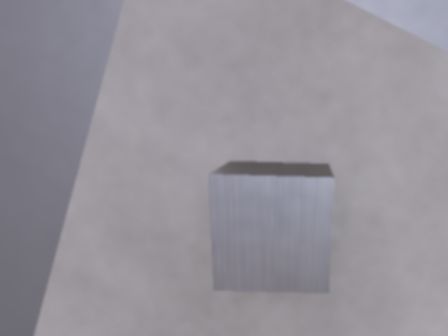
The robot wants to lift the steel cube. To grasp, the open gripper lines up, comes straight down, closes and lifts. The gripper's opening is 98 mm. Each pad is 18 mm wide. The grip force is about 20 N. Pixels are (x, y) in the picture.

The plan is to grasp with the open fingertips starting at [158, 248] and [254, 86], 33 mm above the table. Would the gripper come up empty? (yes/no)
yes
